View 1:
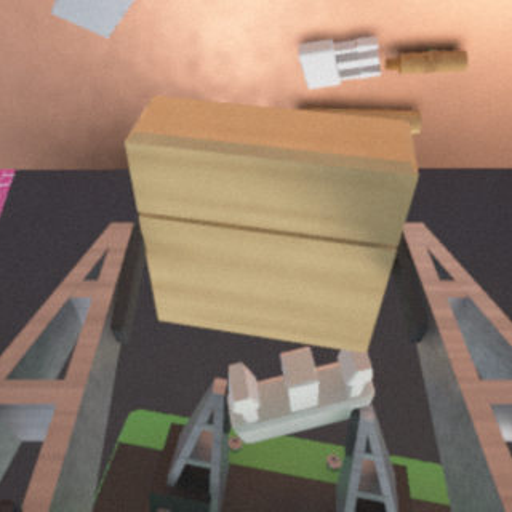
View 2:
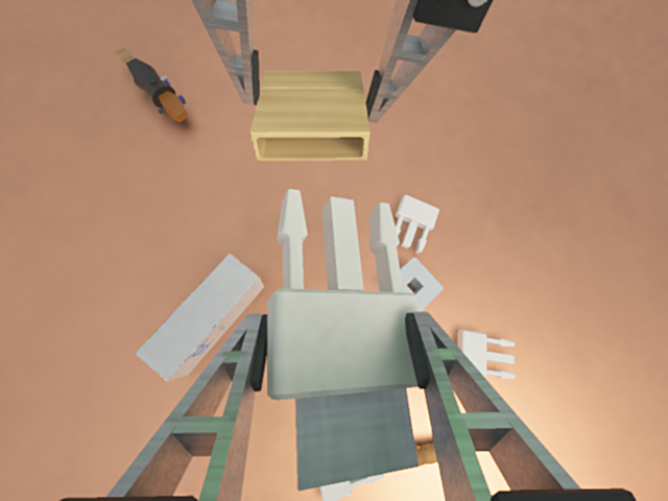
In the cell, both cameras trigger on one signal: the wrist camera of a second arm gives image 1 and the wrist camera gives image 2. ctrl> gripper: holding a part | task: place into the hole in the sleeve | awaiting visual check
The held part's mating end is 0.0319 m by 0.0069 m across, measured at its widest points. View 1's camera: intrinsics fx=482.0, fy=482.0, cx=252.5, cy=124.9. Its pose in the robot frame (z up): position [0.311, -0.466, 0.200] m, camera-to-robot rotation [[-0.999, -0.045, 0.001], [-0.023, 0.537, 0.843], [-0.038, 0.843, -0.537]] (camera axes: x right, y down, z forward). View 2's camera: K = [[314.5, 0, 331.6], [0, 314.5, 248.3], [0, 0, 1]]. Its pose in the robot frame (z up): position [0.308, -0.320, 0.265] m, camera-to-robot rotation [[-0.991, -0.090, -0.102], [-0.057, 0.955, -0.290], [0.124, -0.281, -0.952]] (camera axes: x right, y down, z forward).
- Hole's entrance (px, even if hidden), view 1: [263, 310]
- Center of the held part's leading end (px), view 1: [299, 367]
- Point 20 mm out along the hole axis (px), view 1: [261, 366]
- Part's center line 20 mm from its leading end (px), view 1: [300, 388]
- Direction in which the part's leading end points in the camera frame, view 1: [-0.09, -0.64, -0.77]
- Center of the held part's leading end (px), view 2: [337, 203]
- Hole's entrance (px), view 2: [310, 147]
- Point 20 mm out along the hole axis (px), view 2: [308, 192]
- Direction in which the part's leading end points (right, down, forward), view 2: [-0.07, -0.92, 0.39]
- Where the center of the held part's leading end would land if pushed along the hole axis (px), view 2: [335, 153]
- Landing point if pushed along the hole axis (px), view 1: [307, 305]
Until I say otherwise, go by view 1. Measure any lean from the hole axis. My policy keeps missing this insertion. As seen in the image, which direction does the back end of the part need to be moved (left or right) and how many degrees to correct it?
Left, 4 degrees
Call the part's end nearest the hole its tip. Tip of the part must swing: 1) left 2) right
2
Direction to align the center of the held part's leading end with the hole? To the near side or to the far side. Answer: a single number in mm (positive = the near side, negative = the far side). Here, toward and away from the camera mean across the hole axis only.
+2.0
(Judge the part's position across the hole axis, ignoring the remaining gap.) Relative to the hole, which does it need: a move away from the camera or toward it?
toward
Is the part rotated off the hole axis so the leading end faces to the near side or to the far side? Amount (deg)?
Near side, 14 degrees
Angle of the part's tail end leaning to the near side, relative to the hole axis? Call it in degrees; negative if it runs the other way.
-14
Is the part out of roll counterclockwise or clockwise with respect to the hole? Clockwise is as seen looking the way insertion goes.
Clockwise
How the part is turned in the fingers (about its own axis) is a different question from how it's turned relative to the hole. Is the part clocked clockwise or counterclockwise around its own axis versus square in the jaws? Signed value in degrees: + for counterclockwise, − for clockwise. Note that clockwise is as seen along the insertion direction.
-20
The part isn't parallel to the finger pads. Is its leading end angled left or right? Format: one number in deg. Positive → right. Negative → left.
-3
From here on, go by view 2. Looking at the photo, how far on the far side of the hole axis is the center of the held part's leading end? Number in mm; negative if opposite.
+2.0
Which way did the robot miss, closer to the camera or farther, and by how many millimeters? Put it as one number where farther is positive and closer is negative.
+2.0 mm
